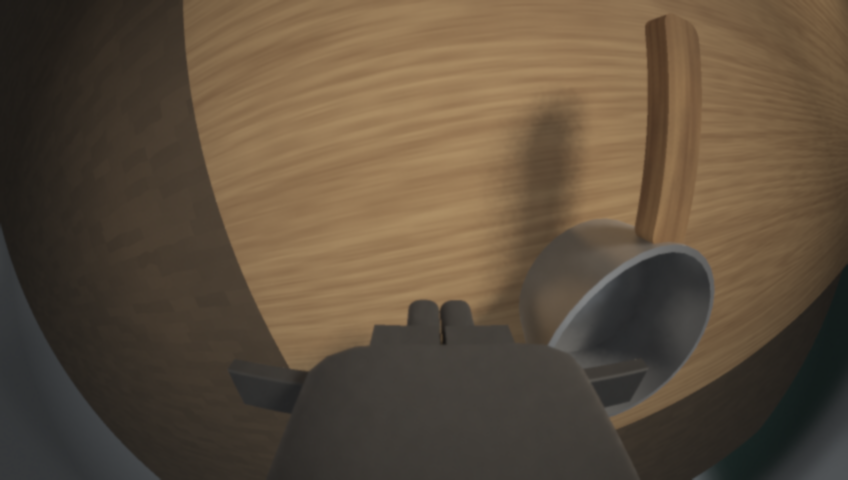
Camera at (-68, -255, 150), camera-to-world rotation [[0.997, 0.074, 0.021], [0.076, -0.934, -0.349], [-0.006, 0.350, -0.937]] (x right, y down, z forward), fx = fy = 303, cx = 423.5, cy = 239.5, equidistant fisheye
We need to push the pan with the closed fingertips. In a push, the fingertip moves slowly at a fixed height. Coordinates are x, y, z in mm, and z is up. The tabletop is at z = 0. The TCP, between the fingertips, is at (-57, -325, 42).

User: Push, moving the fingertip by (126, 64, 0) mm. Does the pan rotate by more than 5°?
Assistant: Yes

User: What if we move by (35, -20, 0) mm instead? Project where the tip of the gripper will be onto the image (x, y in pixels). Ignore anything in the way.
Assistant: (509, 345)

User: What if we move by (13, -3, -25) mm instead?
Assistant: (461, 288)
